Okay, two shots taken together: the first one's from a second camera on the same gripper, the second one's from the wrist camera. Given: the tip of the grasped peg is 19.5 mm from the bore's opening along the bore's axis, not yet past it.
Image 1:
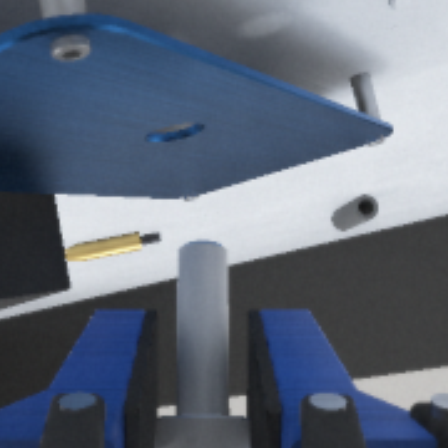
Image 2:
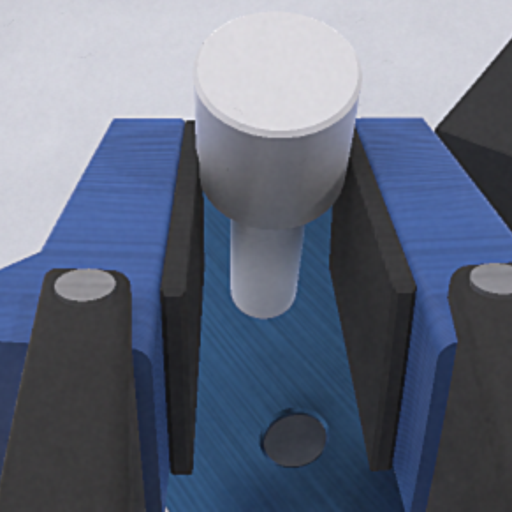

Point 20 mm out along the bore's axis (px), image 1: (197, 242)

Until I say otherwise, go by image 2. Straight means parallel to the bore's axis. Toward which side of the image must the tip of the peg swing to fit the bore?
Right
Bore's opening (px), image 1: (174, 133)
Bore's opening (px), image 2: (294, 437)
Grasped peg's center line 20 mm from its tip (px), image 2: (268, 222)
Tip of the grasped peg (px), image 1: (202, 246)
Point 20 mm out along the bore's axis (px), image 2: (273, 372)
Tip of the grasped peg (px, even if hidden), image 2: (263, 292)

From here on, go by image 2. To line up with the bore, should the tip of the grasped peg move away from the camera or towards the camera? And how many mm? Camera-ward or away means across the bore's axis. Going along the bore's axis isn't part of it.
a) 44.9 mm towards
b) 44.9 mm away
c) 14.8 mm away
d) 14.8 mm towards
d

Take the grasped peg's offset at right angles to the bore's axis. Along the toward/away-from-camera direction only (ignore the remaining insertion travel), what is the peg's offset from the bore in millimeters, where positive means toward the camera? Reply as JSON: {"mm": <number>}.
{"mm": -14.8}
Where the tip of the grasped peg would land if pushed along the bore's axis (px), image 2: (283, 361)
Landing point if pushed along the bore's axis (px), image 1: (182, 150)

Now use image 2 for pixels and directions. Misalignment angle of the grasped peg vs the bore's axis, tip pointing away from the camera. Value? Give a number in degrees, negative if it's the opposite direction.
14

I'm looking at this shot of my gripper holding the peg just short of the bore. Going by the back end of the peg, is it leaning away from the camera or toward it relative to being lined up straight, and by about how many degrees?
Toward the camera, 14°
